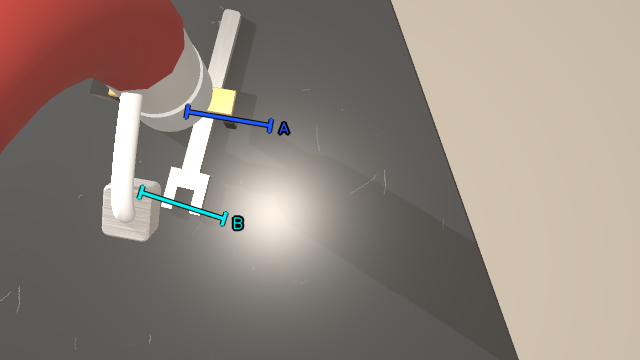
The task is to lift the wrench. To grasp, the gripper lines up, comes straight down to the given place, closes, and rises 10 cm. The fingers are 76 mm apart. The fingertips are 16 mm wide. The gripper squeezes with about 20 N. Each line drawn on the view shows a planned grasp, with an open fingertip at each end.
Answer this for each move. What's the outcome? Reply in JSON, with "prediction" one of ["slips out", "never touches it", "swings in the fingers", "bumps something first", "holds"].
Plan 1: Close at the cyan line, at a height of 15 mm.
{"prediction": "never touches it"}
